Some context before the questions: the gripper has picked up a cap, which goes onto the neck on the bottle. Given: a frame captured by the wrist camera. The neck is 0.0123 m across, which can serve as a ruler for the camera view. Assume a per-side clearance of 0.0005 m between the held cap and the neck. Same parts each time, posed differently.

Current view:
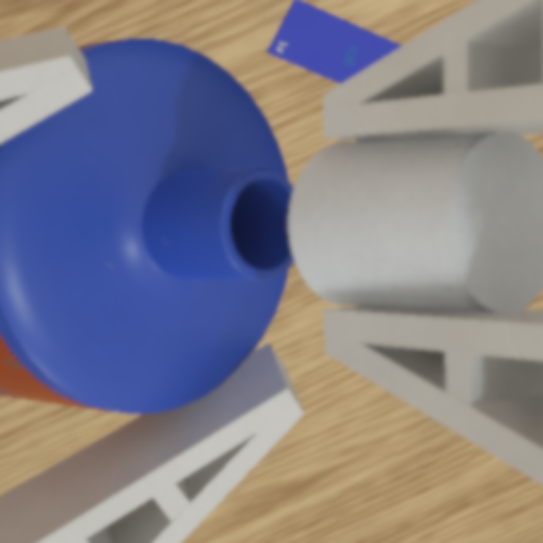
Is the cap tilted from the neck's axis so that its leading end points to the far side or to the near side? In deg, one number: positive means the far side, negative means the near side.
0
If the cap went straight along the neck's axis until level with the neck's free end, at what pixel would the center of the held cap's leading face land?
(265, 224)
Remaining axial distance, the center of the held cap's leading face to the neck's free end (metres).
0.0124 m

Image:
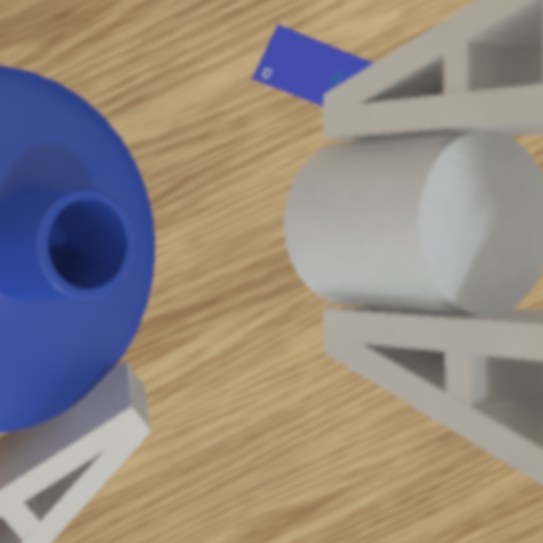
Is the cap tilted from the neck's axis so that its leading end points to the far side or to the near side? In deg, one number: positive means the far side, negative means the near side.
6
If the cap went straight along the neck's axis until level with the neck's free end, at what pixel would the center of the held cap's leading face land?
(183, 231)
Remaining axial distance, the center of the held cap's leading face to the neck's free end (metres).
0.0286 m

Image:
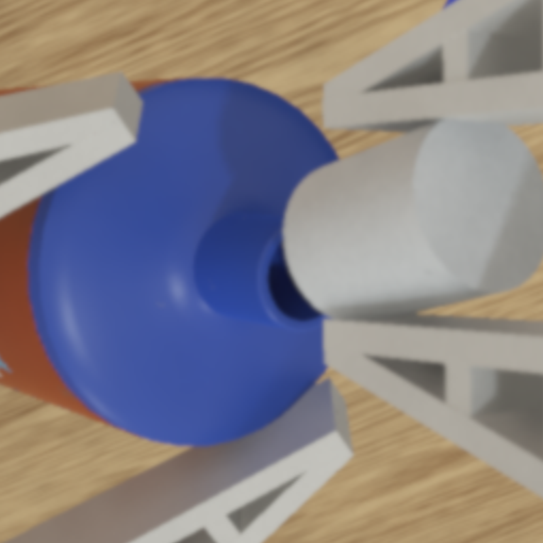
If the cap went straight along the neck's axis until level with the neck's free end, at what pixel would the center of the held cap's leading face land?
(298, 238)
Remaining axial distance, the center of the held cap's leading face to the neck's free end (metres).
0.0094 m

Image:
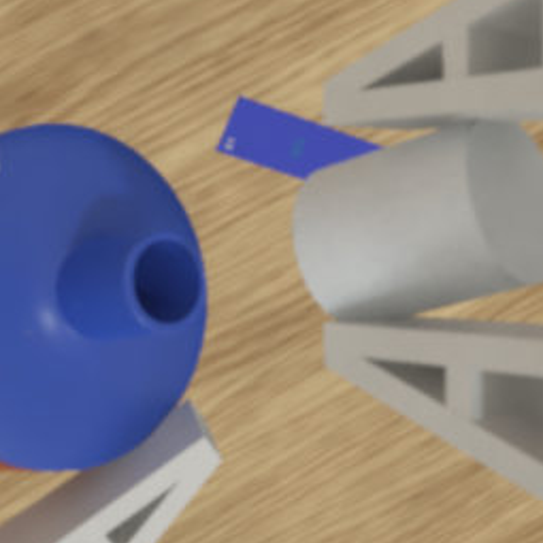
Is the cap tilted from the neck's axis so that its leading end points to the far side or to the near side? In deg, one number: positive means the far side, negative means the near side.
-7
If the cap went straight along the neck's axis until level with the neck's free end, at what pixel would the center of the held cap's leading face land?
(153, 274)
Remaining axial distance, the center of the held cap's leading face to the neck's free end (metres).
0.0311 m

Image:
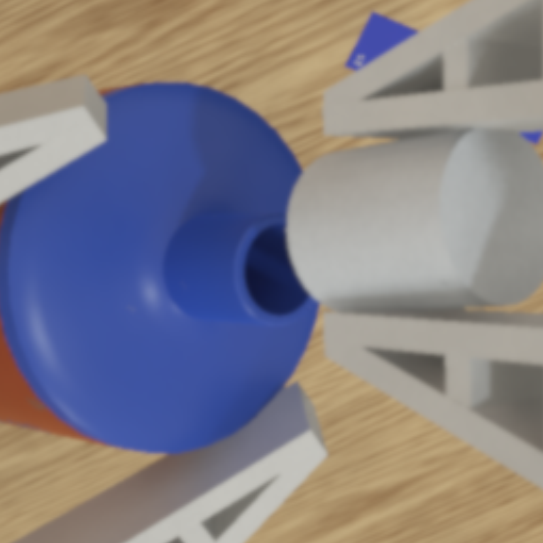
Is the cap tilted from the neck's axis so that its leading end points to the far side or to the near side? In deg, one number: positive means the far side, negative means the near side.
-2
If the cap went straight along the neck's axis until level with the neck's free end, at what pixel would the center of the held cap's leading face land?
(277, 232)
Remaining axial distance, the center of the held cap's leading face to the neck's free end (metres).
0.0116 m

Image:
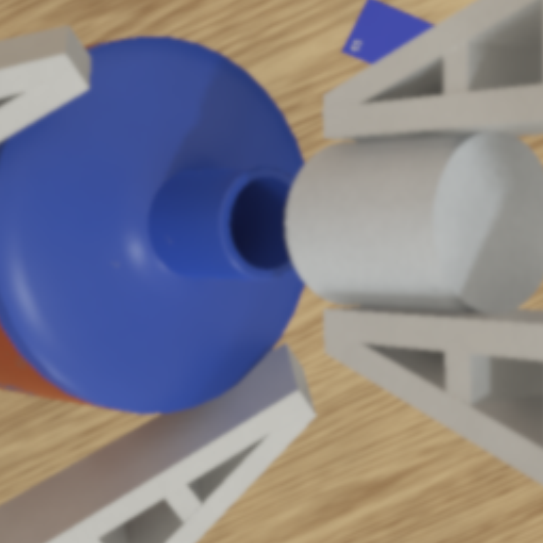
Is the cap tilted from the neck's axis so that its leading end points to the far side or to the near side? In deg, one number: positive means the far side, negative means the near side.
0
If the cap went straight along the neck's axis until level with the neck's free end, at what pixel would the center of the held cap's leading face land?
(284, 223)
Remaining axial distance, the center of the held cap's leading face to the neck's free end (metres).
0.0104 m

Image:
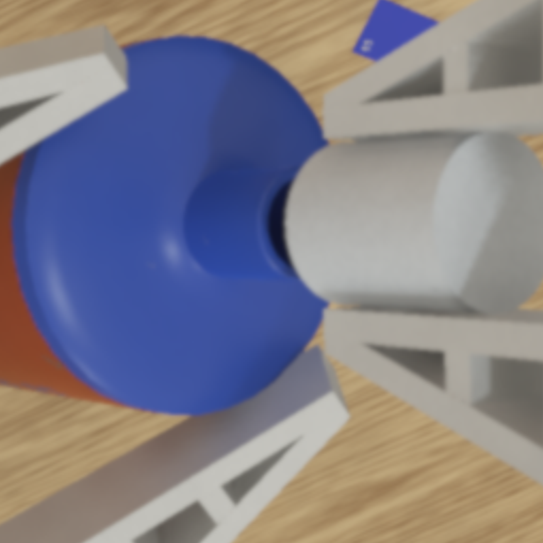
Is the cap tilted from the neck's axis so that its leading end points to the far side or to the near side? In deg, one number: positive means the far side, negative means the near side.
0
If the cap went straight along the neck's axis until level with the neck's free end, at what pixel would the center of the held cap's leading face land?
(304, 223)
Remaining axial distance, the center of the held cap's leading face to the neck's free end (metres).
0.0070 m
